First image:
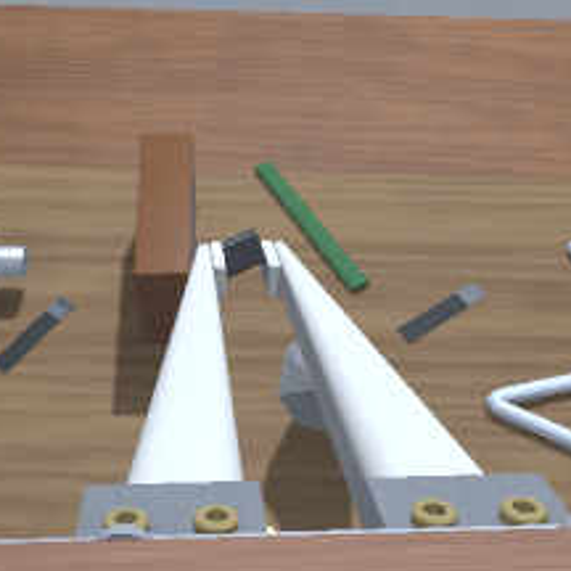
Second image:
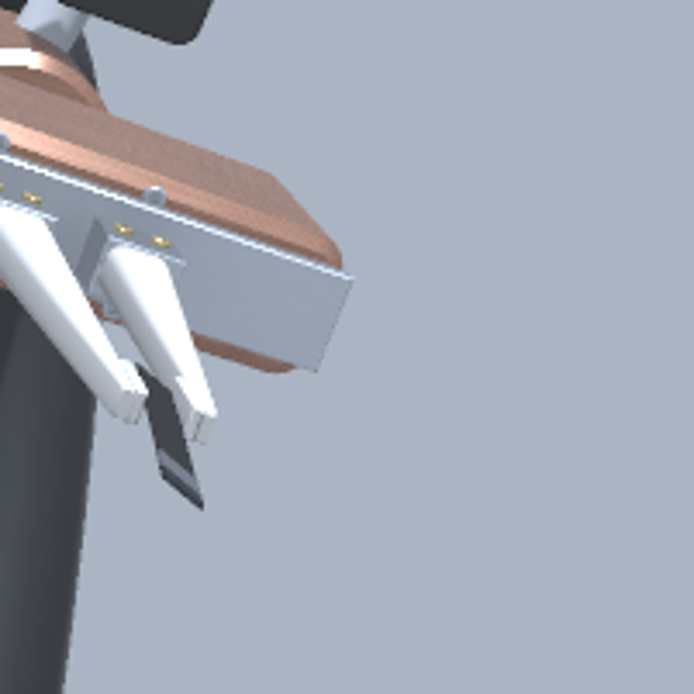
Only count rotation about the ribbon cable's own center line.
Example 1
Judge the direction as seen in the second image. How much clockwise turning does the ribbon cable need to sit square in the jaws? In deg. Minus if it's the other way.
-23.9

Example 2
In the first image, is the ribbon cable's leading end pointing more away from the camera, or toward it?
away

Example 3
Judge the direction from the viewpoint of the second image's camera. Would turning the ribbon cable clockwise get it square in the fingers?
no
